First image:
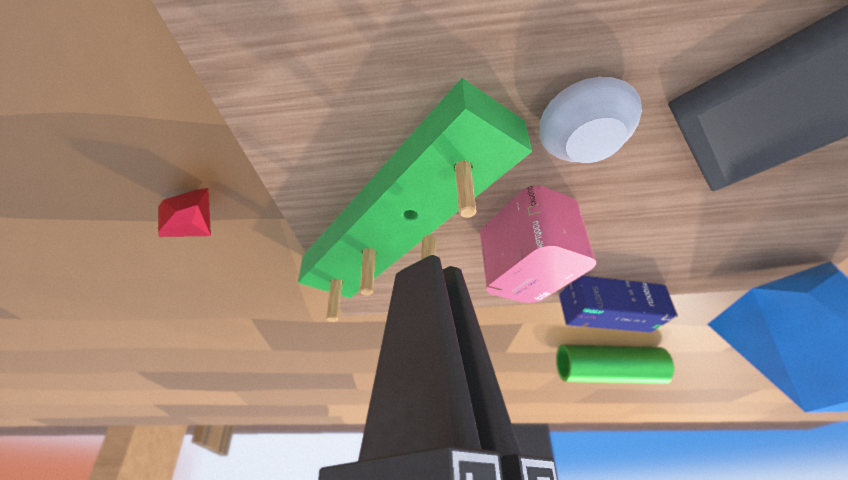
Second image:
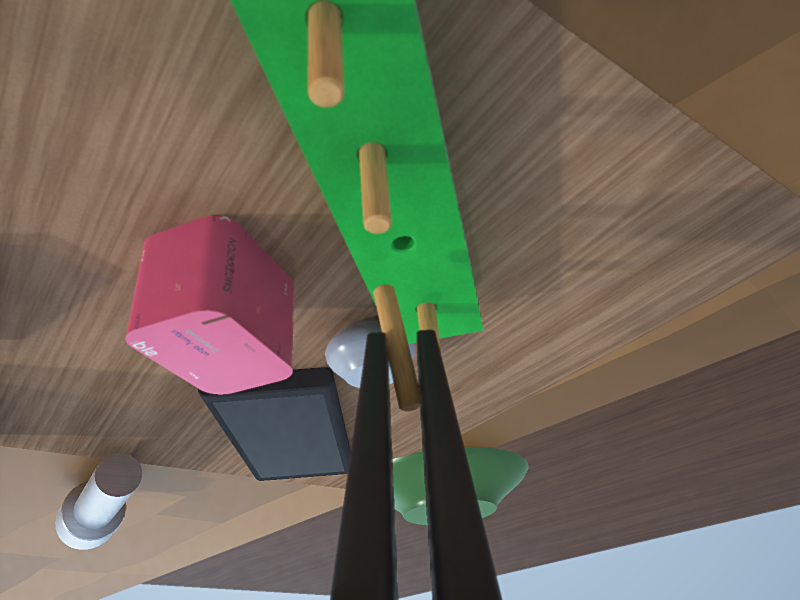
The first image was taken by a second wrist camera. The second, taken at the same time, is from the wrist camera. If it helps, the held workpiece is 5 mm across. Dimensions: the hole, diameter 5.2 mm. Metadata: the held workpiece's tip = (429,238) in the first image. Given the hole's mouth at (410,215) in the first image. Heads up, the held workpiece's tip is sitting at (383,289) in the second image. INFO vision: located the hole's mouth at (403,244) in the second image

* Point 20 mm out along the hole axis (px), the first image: (410,262)
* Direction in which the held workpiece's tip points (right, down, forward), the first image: [0.05, -0.75, 0.66]
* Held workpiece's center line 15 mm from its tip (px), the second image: (396,345)
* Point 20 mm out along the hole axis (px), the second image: (411,317)
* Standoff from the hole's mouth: 0.94 cm
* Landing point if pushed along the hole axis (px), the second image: (381,256)
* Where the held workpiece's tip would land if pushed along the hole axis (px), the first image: (428,217)
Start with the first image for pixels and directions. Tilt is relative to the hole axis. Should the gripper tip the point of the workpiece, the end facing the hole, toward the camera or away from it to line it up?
Toward the camera
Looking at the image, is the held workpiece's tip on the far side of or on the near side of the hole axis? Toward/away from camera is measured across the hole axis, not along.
Far side
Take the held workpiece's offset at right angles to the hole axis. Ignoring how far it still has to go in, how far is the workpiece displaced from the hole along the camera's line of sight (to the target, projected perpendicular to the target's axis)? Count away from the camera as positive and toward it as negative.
+1.3 mm
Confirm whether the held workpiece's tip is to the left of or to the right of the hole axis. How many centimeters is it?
0.67 cm right
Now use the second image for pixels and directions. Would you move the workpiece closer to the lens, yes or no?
Yes
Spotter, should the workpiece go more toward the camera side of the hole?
Yes
